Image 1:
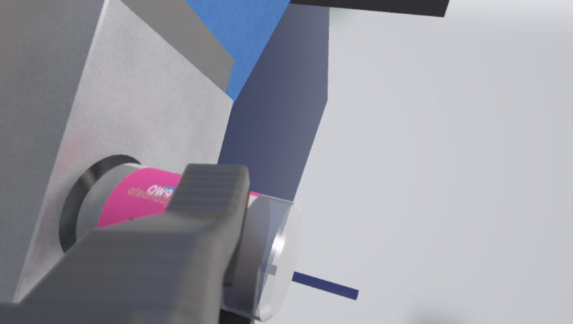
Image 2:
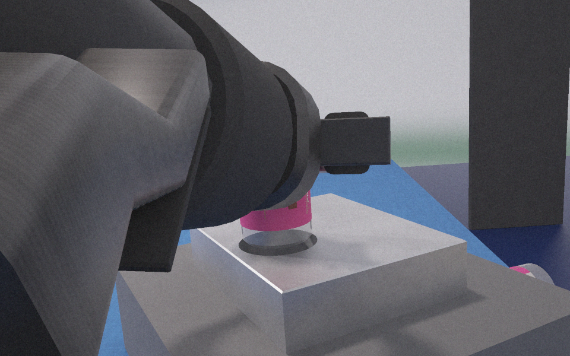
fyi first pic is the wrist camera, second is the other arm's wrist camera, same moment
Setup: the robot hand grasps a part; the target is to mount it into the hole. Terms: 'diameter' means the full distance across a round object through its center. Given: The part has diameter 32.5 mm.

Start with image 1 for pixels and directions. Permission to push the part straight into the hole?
Yes. It's lined up and straight, so guide it straight in.
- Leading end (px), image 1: (115, 211)
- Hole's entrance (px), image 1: (111, 210)
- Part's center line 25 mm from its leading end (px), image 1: (185, 231)
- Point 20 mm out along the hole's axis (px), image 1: (165, 225)
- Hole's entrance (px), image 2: (277, 241)
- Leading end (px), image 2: (277, 237)
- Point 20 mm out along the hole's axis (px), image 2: (274, 199)
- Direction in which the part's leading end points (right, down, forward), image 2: [0.07, 0.97, 0.22]
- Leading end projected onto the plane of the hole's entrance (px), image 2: (277, 241)
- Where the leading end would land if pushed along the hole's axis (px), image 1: (111, 210)
